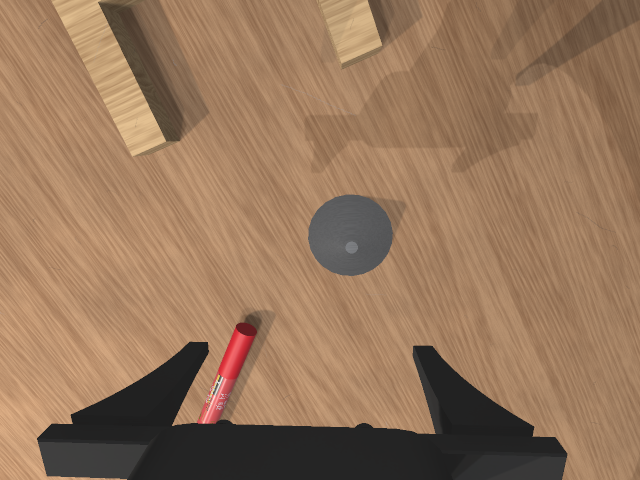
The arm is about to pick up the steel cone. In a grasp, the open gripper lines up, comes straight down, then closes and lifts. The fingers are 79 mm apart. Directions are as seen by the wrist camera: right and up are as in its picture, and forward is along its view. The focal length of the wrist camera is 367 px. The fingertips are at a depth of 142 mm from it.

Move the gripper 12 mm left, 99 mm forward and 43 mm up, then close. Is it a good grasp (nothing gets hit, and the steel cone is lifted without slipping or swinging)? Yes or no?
No

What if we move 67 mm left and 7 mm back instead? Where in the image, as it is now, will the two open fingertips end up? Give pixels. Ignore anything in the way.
(21, 352) and (232, 356)

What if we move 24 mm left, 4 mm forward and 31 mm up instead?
(151, 266) and (349, 267)

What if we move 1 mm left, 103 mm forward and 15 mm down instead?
(254, 324) and (372, 326)

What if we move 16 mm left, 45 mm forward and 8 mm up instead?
(203, 305) and (358, 307)

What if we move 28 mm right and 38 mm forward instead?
(288, 324) and (451, 327)

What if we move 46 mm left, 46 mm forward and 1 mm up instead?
(145, 318) and (298, 320)
